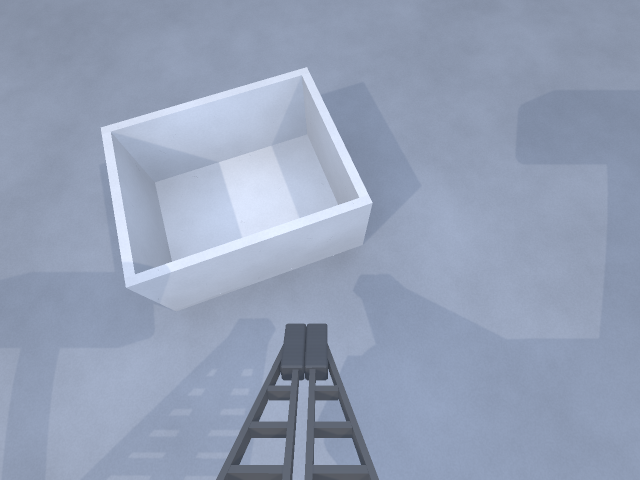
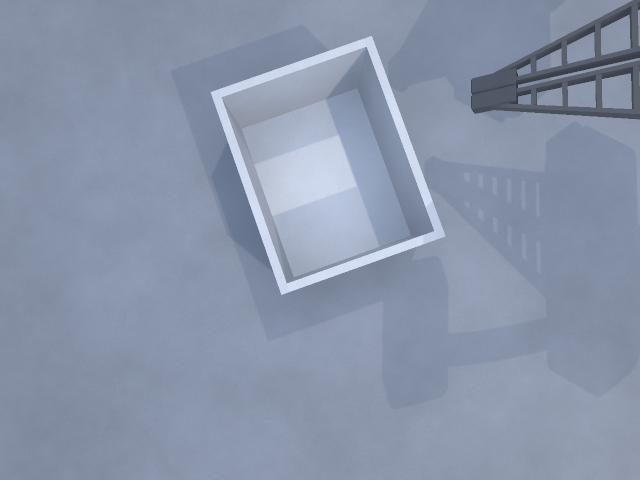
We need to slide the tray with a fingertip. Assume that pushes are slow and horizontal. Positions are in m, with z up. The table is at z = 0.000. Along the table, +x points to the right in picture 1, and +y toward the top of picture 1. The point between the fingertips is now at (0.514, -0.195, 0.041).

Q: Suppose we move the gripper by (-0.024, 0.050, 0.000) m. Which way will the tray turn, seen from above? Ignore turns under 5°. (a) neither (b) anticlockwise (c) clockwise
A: a

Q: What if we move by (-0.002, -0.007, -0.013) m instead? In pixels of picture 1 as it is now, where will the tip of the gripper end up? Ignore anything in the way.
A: (302, 353)
